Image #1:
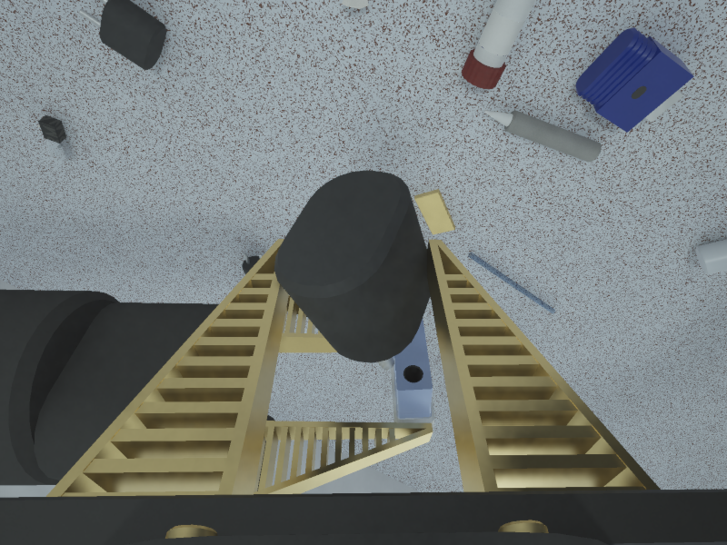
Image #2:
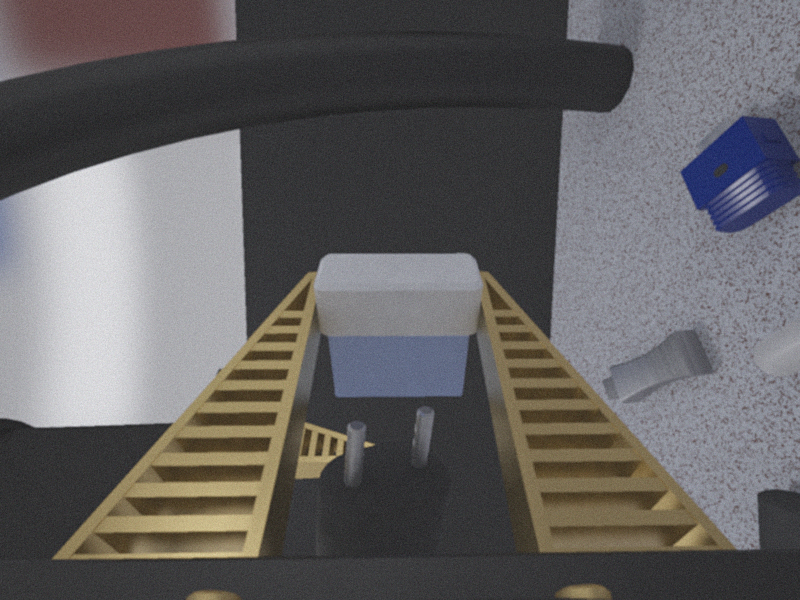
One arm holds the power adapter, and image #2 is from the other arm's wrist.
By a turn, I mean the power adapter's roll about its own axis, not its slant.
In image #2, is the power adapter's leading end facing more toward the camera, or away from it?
toward

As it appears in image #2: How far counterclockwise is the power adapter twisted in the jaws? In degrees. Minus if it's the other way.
23.7

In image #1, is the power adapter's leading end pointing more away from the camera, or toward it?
away
